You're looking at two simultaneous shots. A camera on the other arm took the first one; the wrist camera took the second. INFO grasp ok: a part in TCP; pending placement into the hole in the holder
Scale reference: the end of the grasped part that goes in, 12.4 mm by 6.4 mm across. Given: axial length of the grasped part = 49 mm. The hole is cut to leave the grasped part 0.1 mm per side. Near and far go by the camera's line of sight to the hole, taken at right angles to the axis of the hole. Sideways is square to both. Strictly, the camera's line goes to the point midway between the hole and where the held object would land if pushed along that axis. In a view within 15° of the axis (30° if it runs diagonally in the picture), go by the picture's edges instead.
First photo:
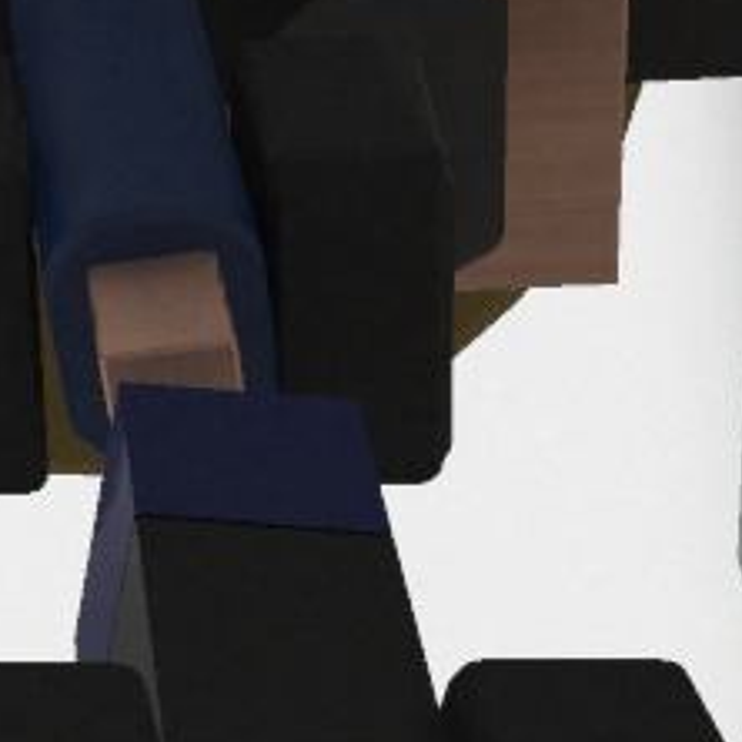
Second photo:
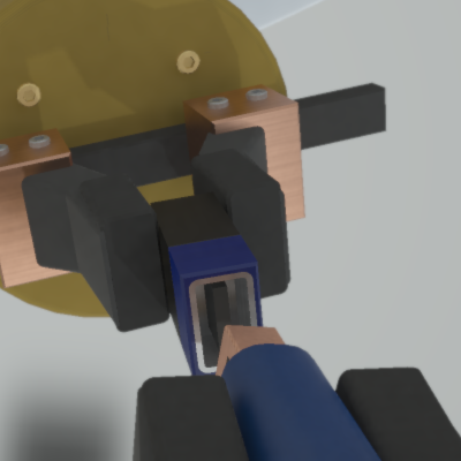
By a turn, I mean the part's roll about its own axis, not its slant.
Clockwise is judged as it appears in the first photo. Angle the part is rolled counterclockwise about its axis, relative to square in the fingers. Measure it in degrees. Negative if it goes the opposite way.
6.3
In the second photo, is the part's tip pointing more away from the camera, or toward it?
away
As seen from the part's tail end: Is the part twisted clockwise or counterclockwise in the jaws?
clockwise
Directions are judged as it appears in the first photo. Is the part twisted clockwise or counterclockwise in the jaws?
counterclockwise
